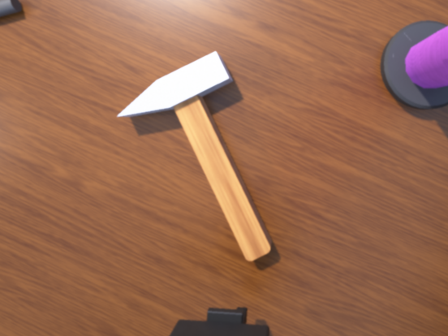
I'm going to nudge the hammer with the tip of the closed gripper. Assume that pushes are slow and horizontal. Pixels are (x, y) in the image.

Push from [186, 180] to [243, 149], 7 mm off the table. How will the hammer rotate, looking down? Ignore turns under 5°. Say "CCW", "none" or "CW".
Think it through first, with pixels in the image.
In the image, it goes mostly right.
The center of mass is at [187, 94].
The push's line passes below the center of mass.
Pushing right, below the center of mass, turns it counterclockwise.
Answer: CCW
